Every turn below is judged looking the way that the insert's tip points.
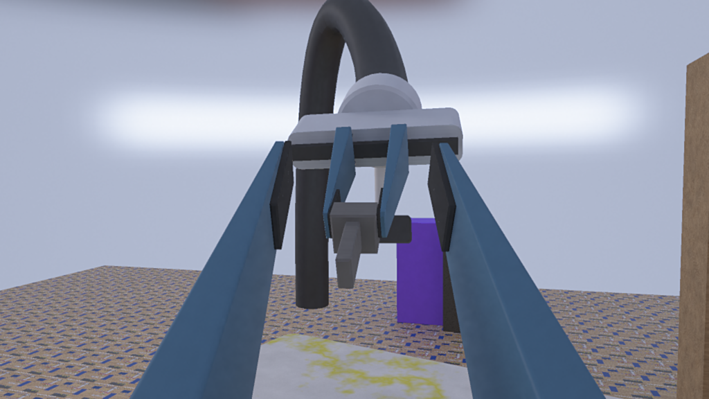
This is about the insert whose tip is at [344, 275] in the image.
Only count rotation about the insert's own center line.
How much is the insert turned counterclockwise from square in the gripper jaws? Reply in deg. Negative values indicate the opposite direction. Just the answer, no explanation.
1
